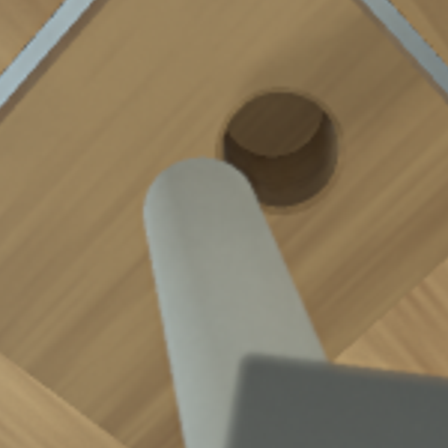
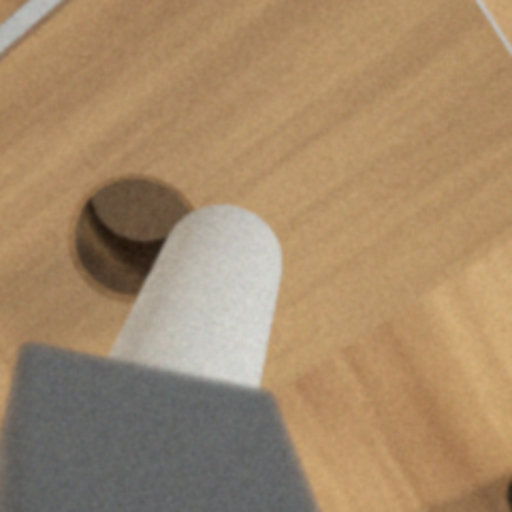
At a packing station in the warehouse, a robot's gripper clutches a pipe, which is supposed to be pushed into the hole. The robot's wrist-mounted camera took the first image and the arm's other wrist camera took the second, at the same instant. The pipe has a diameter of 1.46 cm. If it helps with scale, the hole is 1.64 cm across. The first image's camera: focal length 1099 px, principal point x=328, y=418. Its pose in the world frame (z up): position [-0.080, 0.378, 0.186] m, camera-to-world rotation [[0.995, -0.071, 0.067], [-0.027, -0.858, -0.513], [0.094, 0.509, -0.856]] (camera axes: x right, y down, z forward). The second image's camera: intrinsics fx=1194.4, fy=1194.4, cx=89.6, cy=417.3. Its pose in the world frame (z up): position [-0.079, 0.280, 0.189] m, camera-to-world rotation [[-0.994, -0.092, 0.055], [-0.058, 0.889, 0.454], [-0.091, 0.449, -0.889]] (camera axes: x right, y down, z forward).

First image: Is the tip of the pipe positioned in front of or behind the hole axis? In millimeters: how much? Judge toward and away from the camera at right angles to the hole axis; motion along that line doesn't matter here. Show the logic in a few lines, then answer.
The first image: tip at x=200, y=212, hole at x=280, y=153
The second image: tip at x=221, y=263, hole at x=134, y=240
Let g be the gap along the axis, d the offset away from the first image's camera, and s the offset to the right in the first image
s ≈ -11.3 mm
In the first image it looks 5.5 mm out along the axis: 0.3 g + 0.95 d + 0.11 s = 5.5
In the second image it looks 0.8 mm out along the axis: 0.32 g - 0.94 d + 0.1 s = 0.8
Solving: g = 13.9 mm, d = 2.7 mm
=> Behind, 2.7 mm
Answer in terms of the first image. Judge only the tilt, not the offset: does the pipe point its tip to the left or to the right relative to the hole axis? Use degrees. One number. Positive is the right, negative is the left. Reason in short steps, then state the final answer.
Tip at x=200, y=212
30 mm back along its center line: x=231, y=313
If it were straight, that would be at x=199, y=311
The difference has a component of 32.4 px to the right
At about 9.48 px/mm, that's 32.4 / 9.48 = 3.4 mm
Its rear end leans asin(3.4 / 30) = 7° that way, so its tip points to the left
=> -7
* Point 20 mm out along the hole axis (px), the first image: x=290, y=201
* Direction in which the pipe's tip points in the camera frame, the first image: [-0.21, -0.51, 0.83]
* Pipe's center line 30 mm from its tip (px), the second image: x=190, y=354
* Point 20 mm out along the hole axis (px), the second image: x=125, y=293
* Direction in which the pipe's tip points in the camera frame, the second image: [0.20, -0.42, 0.89]
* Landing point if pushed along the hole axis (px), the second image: x=221, y=227
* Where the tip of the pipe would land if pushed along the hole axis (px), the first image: x=201, y=177
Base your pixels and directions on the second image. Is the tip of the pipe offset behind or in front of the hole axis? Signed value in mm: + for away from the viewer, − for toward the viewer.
-2.7
